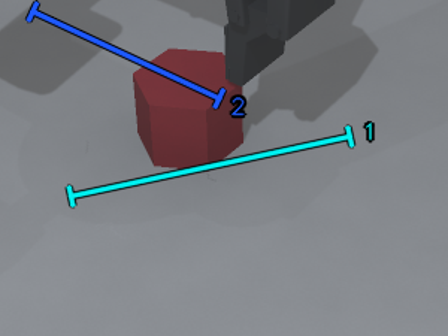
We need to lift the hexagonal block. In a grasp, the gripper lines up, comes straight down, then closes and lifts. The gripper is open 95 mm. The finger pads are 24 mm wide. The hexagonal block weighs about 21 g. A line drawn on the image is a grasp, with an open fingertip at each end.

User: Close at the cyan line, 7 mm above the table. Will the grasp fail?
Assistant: Yes.
